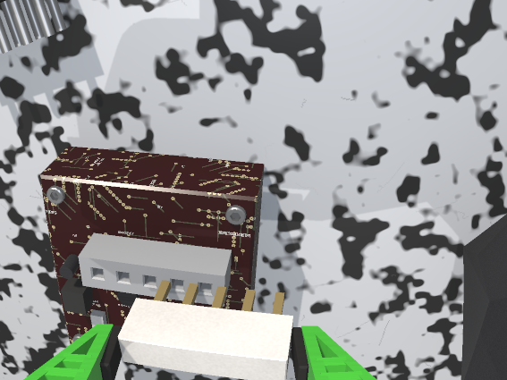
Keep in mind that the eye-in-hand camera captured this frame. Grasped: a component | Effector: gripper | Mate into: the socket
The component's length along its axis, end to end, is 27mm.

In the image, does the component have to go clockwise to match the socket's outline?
Yes.
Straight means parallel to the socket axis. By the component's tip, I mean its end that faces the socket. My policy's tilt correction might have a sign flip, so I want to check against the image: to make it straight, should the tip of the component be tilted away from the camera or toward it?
The tip should be tilted away from the camera.
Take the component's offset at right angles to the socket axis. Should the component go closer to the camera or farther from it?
Farther
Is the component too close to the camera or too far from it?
Too close
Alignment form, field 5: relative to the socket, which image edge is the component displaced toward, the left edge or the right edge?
Right edge
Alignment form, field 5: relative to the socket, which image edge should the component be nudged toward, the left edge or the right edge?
Left edge
